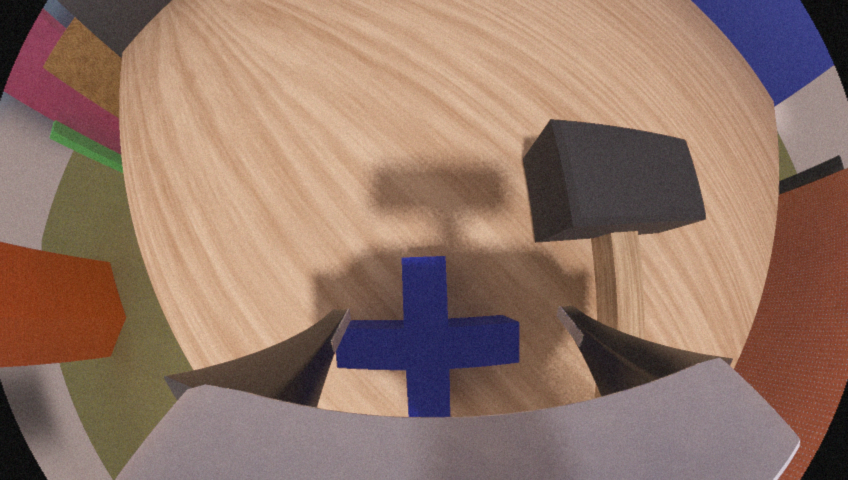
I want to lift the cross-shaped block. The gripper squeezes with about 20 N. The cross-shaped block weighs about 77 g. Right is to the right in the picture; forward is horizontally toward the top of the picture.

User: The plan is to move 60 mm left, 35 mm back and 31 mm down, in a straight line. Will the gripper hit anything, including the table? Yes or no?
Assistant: Yes

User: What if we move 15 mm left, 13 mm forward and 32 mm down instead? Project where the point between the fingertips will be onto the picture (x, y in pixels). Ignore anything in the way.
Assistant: (420, 283)

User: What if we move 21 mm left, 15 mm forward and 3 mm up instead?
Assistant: (400, 276)
